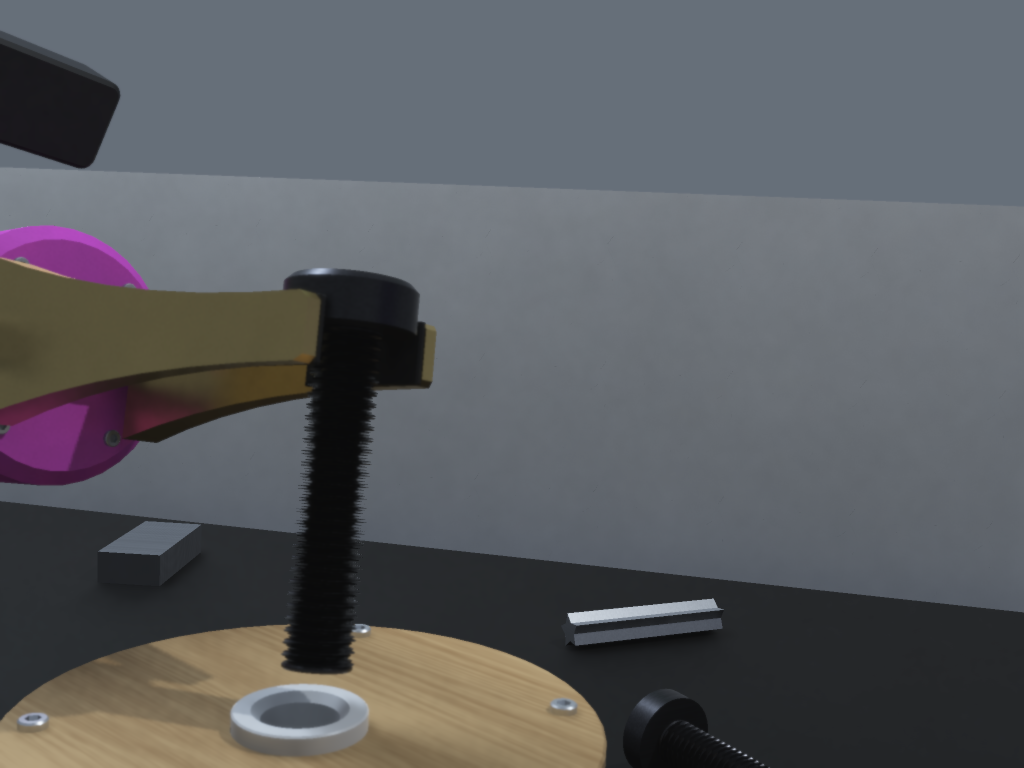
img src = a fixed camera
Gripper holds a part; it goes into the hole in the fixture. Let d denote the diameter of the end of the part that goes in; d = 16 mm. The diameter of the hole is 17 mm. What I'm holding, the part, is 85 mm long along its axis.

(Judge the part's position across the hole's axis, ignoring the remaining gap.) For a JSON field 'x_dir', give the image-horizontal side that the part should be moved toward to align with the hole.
left
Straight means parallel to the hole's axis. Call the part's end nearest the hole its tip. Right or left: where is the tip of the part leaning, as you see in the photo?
left
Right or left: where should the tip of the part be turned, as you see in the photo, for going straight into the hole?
right
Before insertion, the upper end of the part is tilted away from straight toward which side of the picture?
Right
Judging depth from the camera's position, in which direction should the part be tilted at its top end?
Toward the camera's position
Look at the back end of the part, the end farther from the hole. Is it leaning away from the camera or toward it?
Away
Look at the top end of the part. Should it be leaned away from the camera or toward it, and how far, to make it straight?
Toward the camera, 13 degrees
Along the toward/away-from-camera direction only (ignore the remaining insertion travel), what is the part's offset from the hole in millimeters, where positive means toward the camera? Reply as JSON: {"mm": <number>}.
{"mm": -1.9}
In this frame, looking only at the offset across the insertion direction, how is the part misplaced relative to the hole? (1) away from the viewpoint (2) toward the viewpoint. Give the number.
1
